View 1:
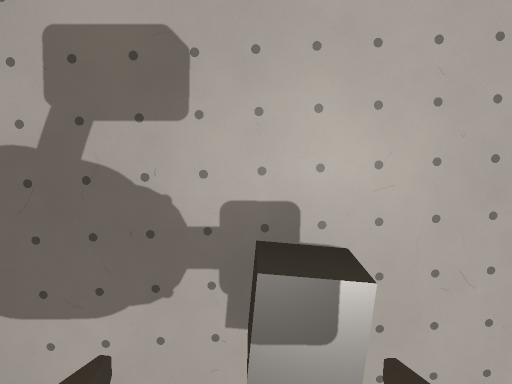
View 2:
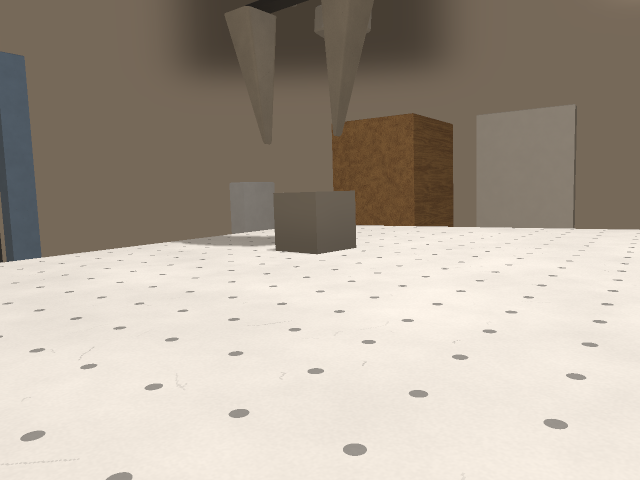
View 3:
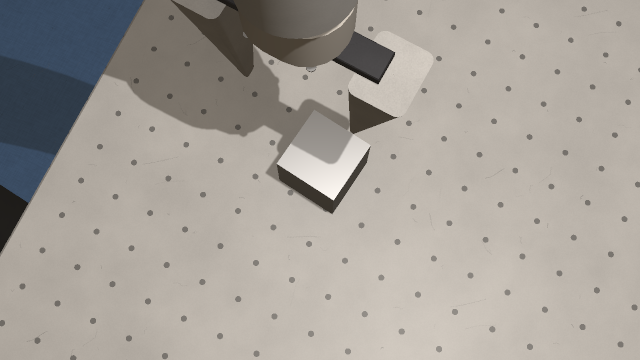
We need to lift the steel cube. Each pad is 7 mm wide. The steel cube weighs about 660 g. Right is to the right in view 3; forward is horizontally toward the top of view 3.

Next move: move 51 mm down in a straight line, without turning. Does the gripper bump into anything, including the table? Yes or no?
Yes
